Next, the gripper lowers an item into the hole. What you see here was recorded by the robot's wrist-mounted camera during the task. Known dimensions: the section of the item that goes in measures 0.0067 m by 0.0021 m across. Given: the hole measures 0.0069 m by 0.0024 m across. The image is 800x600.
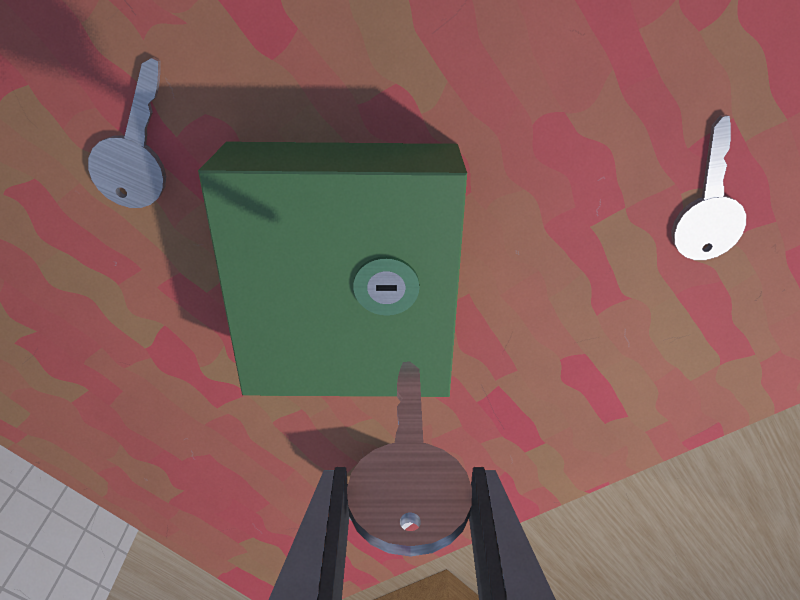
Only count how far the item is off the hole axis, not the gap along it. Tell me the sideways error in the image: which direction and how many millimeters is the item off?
Right, 6.3 mm
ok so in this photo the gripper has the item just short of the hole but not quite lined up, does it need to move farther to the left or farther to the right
farther to the left
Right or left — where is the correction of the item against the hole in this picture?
Left
